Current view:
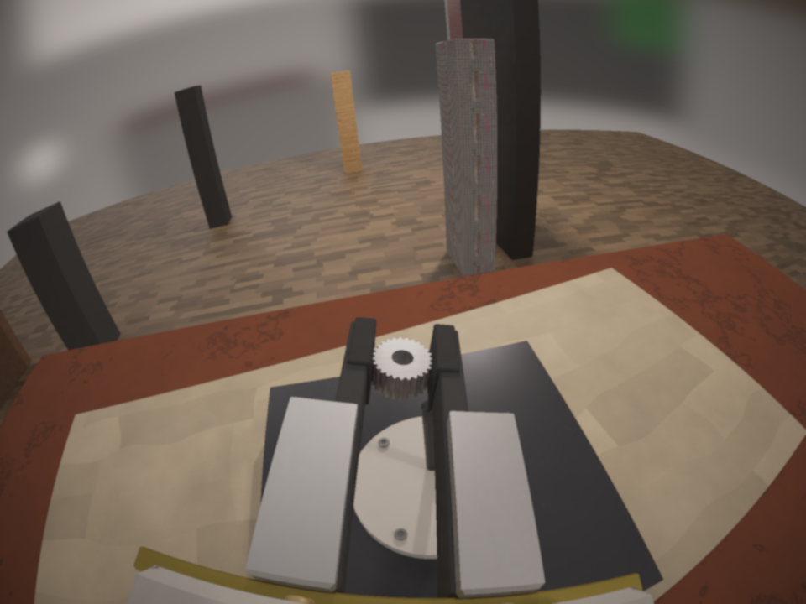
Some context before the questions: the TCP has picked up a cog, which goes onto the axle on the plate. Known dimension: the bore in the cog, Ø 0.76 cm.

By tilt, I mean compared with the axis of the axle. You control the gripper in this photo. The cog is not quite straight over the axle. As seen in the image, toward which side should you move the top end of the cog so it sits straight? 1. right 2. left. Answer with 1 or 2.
2

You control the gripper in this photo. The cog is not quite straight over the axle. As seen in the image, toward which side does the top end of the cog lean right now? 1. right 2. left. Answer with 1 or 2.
1

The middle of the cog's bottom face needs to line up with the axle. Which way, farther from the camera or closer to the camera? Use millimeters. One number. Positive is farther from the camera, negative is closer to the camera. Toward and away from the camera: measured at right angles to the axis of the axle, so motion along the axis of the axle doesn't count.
13

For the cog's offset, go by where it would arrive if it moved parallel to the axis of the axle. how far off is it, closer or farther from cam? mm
closer, 13 mm

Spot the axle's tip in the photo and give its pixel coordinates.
[428, 404]

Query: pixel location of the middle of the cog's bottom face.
[399, 378]

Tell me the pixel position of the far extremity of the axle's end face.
[428, 400]

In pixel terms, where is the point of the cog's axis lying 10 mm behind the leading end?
[402, 358]

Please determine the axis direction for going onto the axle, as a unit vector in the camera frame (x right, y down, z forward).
[0.09, 0.82, 0.57]

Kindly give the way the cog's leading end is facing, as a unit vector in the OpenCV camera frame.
[-0.09, 0.81, 0.57]

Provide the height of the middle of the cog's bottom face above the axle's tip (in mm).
31 mm

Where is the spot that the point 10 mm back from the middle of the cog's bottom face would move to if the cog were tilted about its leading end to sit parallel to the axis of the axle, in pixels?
[397, 358]

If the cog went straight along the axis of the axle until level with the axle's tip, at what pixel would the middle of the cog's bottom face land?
[406, 429]

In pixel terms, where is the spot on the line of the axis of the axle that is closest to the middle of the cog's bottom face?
[425, 352]

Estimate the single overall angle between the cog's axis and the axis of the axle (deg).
10°
